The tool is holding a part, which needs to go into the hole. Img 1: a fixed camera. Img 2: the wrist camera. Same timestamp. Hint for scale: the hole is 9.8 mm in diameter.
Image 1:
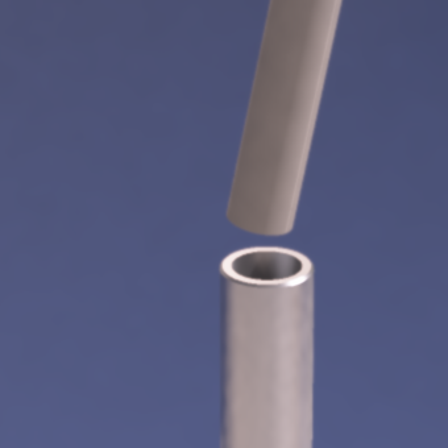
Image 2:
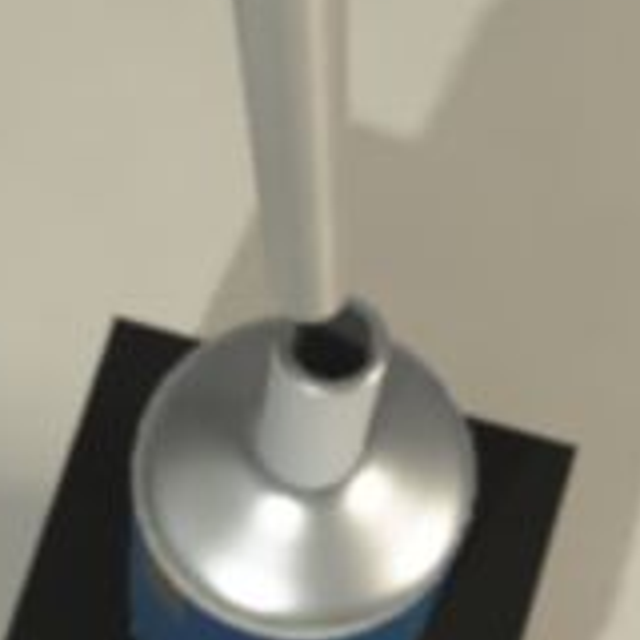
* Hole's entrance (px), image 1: (266, 265)
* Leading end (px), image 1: (259, 220)
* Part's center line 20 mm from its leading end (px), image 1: (288, 83)
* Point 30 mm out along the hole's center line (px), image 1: (267, 59)
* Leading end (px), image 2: (309, 283)
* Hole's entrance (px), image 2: (332, 342)
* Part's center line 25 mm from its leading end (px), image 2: (304, 215)
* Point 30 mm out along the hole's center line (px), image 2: (359, 223)
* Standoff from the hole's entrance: 8.7 mm
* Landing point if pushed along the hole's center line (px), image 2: (303, 315)
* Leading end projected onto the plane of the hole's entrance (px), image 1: (259, 279)

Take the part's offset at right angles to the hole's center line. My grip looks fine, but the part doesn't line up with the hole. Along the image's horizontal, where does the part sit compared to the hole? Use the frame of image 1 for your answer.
To the left of it.

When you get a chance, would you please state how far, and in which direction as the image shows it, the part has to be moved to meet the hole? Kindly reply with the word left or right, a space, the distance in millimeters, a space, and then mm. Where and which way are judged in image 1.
right 1.0 mm

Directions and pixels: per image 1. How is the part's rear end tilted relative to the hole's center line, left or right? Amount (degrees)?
11° right

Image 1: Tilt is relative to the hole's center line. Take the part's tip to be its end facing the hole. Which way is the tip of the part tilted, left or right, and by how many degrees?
Left, 11 degrees

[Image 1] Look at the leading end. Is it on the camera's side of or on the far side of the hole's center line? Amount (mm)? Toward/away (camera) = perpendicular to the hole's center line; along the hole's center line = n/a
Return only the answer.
4.5 mm to the camera's side

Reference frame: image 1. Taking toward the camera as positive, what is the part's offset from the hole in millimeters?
4.5 mm
